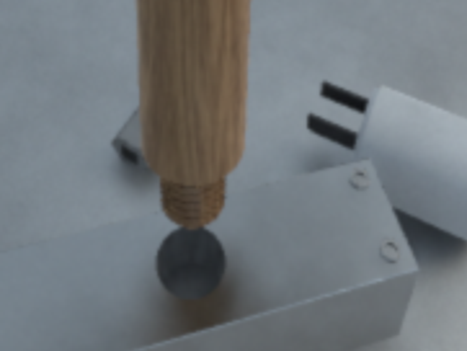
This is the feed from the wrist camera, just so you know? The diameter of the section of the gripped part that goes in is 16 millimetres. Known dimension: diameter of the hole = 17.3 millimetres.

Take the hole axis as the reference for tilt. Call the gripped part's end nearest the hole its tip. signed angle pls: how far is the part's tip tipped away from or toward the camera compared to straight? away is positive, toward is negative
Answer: -9.4°
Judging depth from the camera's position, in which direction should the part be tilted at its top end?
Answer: Toward the camera's position
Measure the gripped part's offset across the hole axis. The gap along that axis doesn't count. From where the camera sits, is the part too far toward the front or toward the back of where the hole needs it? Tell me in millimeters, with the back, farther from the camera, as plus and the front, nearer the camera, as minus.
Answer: +5.8 mm
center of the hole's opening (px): [190, 261]
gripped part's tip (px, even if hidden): [192, 199]
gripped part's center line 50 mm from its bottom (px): [193, 39]
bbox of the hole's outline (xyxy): [156, 225, 225, 299]
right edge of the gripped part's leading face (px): [222, 198]
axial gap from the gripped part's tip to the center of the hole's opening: 17.8 mm
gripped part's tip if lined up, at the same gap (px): [190, 224]
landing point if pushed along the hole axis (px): [193, 236]
